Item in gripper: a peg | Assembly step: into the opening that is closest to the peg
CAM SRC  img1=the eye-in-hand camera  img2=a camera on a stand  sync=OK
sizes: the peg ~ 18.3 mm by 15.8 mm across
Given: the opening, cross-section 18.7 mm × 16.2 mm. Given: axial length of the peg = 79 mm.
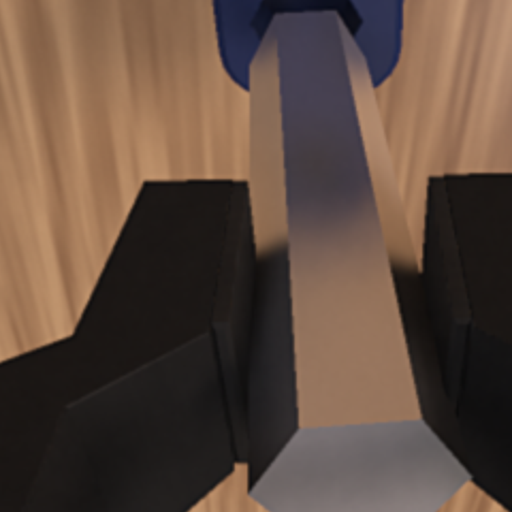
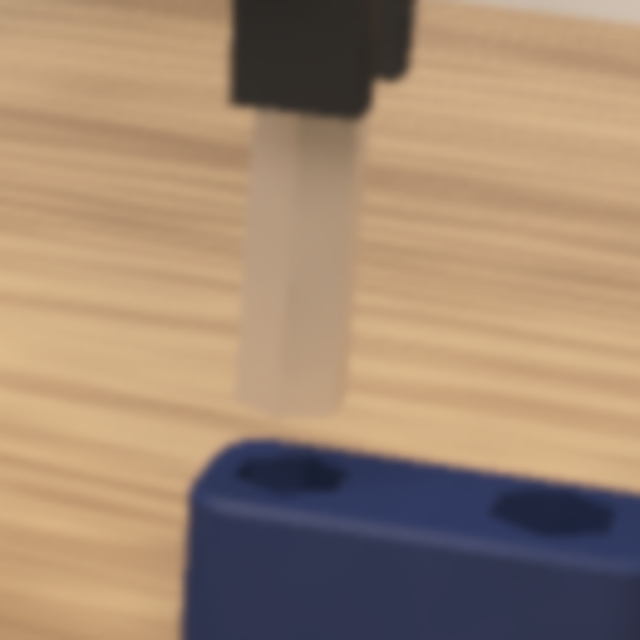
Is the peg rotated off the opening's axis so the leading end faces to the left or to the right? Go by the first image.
Left

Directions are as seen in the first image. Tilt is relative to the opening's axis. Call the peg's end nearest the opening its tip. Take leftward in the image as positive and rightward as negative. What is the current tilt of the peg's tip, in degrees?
3°

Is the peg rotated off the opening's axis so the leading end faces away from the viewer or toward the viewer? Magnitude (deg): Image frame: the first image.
Away, 1°

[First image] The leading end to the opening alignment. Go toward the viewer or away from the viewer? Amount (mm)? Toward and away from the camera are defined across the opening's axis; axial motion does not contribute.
Toward, 1 mm

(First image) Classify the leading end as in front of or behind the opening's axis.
Behind

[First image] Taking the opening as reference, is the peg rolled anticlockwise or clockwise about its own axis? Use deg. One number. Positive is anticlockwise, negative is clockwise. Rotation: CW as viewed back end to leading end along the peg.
0
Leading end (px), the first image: (307, 61)
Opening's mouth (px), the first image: (306, 23)
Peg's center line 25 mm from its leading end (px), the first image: (317, 142)
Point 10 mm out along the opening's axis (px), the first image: (306, 48)
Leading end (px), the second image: (290, 398)
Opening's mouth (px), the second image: (291, 473)
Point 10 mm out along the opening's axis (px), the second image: (296, 413)
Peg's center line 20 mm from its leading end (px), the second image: (299, 277)
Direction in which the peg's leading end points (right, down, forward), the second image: [-0.07, 0.92, 0.38]
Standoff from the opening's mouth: 12 mm
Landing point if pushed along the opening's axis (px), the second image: (284, 472)
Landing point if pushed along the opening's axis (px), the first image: (307, 29)
